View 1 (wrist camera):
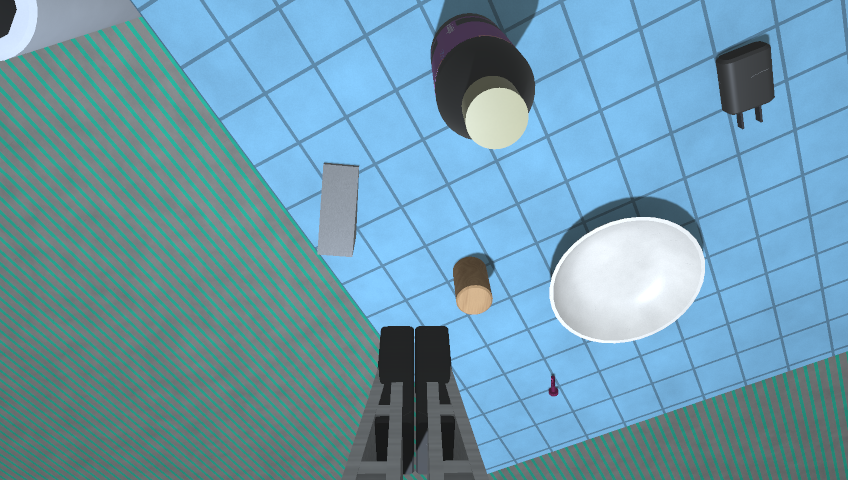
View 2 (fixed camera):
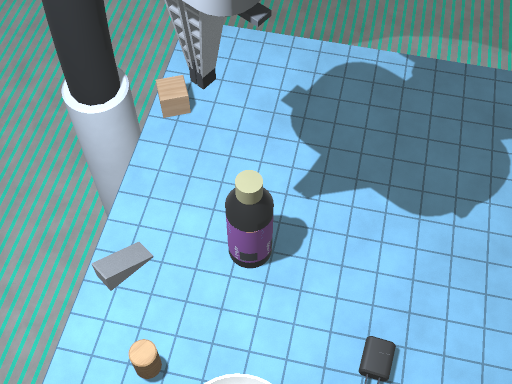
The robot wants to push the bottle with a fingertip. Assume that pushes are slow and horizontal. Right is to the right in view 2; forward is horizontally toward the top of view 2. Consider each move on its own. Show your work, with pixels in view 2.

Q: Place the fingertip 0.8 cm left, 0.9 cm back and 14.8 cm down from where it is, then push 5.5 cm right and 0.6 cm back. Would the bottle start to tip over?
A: Center of mass: (249, 222)
Path: (204, 184) to (258, 189)
The push is 13.2 cm up, and the edge of the base is 2.6 cm past the center of mass.
Tipping takes table friction over about 0.2, and most tables have more.
Answer: Yes.

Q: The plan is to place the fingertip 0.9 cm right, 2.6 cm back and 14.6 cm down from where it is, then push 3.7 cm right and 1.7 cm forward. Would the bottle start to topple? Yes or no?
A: Center of mass: (249, 222)
Path: (221, 198) to (258, 184)
The push is 13.3 cm up, and the edge of the base is 2.6 cm past the center of mass.
Tipping takes table friction over about 0.2, and most tables have more.
Answer: Yes

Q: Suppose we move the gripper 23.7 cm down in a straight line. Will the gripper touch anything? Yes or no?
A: Path of the gripper's tip: (203, 79) to (217, 220)
Height above the table: 27.9 cm to 4.2 cm
After 21.8 cm, a finger hits the bottle at (229, 193).
Answer: Yes

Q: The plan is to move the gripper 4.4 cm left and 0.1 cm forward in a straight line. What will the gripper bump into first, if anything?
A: Path of the gripper's tip: (203, 79) to (151, 78)
Height above the table: 27.9 cm to 27.9 cm
Nothing is in the way.
Answer: Nothing
